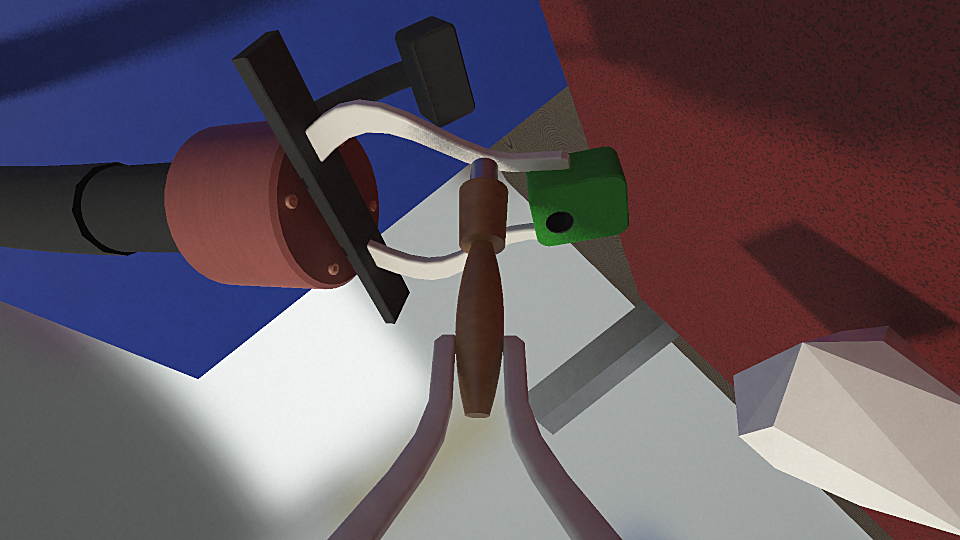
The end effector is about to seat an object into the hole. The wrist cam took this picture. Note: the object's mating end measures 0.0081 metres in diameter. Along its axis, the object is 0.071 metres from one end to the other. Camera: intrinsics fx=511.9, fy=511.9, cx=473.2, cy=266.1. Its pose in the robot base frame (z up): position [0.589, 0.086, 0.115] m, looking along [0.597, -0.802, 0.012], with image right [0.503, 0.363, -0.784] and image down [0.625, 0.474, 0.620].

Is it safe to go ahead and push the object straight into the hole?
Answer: Not yet. Swing the object's rear end 3 degrees right and 17 degrees closer to the camera, pivoting on its tip. Shift the object 21.4 mm right and 25.1 mm farther from the camera. Then push it straight in.

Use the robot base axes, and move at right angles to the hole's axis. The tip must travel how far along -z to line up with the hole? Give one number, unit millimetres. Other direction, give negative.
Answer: 9.2

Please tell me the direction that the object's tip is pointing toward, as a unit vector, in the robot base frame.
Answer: [-0.26, -0.78, -0.57]

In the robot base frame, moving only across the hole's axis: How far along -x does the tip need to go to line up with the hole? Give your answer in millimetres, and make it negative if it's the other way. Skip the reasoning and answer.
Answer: -31.3

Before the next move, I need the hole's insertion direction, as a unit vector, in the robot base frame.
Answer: [0.00, -0.90, -0.44]
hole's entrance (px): (559, 222)
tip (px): (484, 166)
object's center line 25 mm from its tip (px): (482, 240)
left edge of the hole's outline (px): (546, 223)
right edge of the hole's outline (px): (573, 221)
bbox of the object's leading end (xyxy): [471, 157, 497, 174]
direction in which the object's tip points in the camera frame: [0.03, -0.88, 0.47]
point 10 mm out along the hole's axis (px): (563, 243)
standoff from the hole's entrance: 1.3 mm
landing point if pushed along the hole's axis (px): (484, 163)
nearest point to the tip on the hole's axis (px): (560, 225)
